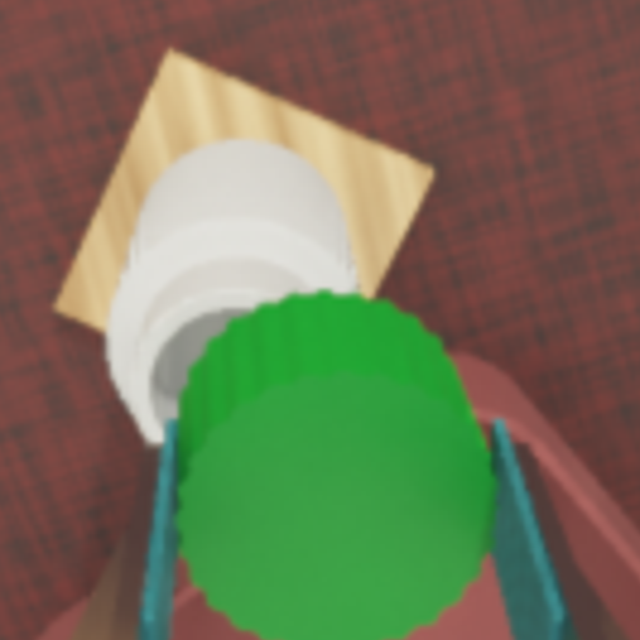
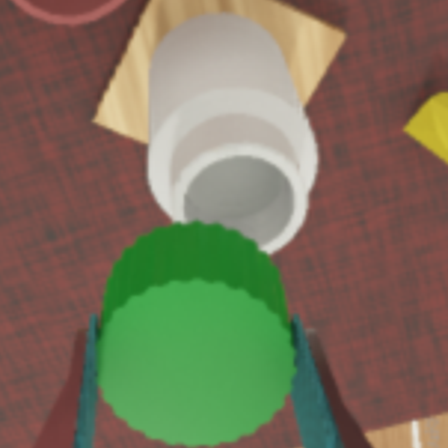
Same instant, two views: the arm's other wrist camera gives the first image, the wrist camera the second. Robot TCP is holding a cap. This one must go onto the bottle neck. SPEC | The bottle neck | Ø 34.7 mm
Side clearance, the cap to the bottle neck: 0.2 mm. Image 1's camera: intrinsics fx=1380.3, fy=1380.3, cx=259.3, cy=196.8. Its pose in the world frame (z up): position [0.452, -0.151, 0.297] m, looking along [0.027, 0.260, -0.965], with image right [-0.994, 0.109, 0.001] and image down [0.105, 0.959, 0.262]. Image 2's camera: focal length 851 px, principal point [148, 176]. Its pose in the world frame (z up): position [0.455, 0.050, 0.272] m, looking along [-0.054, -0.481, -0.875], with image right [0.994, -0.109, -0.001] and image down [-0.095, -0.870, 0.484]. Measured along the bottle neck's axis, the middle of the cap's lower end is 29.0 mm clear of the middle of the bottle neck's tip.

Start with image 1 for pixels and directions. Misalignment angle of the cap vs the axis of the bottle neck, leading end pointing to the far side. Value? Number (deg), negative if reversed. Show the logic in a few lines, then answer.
Leading end at [320, 420]
20 mm back along its center line: [335, 498]
If it were straight, that would be at [327, 486]
The difference has a component of 11.9 px to the far side
At about 7.13 px/mm, that's 11.9 / 7.13 = 1.7 mm
Its back end leans asin(1.7 / 20) = 5° that way, so its leading end points to the near side
So: -5

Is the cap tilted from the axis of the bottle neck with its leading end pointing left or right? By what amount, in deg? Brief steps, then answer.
Leading end at [320, 420]
20 mm back along its center line: [335, 498]
If it were straight, that would be at [327, 486]
The difference has a component of 7.1 px right
At about 7.85 px/mm, that's 7.1 / 7.85 = 0.9 mm
Its back end leans asin(0.9 / 20) = 3° that way, so its leading end points left
So: left, 3°

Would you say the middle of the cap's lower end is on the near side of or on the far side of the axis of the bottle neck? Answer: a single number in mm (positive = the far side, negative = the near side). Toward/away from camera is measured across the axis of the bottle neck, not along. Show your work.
Image 1: leading end at [320, 420], bottle neck at [235, 390]
Image 2: leading end at [194, 300], bottle neck at [239, 205]
Let g be the gap along the axis, d the offset away from image 1's camera, and s the offset to the right in image 1
s ≈ 12.7 mm
In image 1 it looks 3.9 mm out along the axis: 0.39 g + 0.92 d - 0.07 s = 3.9
In image 2 it looks 19.4 mm out along the axis: 0.52 g - 0.84 d - 0.15 s = 19.4
Solving: g = 29.3 mm, d = -7.2 mm
So: -7.2

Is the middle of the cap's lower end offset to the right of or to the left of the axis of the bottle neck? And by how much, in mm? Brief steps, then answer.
Leading end at [320, 420], bottle neck at [235, 390]
Gap along the axis ≈ 29.0 mm
Pushed straight on, it lands at [312, 345]
Its miss has a component of 78.3 px right
Scale that way ≈ 6.16 px/mm
Offset = 78.3 / 6.16 = 12.7 mm
So: right, 12.7 mm
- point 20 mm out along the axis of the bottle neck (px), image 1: [233, 443]
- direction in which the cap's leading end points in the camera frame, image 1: [-0.05, -0.34, 0.94]
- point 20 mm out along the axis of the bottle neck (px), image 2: [247, 249]
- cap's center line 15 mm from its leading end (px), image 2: [194, 339]
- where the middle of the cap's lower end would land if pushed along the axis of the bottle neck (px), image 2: [189, 231]
